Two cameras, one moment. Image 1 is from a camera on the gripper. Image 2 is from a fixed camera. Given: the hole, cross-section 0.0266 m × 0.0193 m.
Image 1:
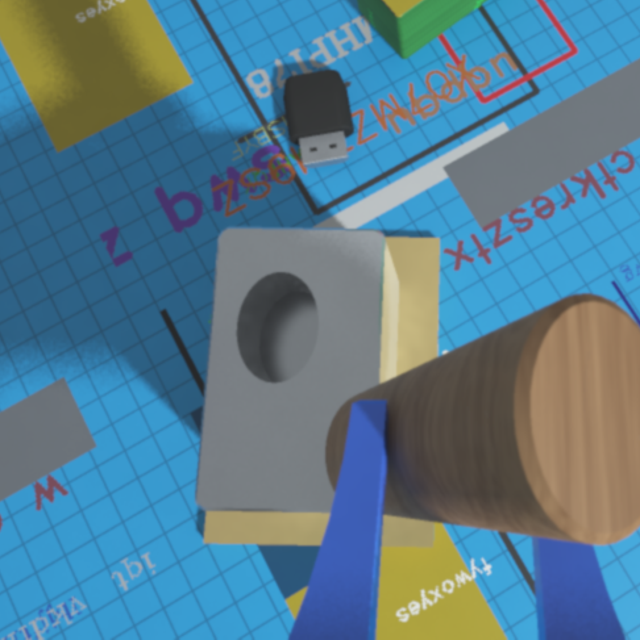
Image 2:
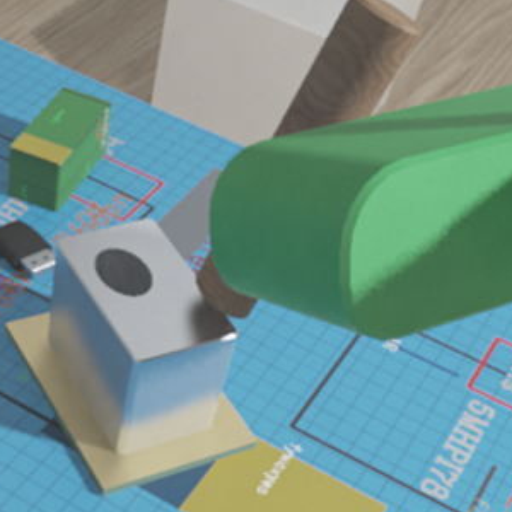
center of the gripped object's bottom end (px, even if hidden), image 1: (365, 451)
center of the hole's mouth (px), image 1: (277, 326)
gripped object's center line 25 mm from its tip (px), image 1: (396, 446)
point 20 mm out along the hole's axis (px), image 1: (255, 309)
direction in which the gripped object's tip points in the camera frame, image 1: [-0.35, 0.24, 0.91]
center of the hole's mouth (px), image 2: (123, 271)
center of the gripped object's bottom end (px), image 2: (220, 298)
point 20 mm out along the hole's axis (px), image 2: (131, 225)
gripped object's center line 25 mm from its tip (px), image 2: (256, 235)
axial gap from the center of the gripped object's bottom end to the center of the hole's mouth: 5.0 mm
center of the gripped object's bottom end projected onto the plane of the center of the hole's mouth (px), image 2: (217, 309)
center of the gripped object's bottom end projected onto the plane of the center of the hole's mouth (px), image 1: (367, 451)
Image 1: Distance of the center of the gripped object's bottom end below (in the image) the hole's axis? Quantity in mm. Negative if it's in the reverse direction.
+28.8
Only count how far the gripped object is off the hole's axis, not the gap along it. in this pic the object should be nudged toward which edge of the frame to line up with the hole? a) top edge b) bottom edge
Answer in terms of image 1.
a
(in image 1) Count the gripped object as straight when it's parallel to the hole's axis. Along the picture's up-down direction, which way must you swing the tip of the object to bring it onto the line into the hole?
Upward
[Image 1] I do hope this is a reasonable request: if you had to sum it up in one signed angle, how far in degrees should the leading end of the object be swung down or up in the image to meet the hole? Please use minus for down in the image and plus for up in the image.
+1.6°
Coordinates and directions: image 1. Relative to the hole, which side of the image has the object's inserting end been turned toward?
Left
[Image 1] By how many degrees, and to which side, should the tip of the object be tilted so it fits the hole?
20.3° to the right
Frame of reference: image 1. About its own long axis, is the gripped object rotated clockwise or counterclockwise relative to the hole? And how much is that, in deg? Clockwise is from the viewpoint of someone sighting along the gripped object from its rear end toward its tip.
0.9 degrees counterclockwise
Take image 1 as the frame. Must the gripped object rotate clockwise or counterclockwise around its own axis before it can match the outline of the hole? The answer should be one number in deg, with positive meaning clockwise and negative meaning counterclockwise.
+0.9
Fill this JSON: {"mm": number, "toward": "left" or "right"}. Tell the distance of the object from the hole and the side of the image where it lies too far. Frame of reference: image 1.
{"mm": 21.9, "toward": "right"}
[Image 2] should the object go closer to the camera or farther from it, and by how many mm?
farther from the camera, 9.7 mm
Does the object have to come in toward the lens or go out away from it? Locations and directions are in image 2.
out
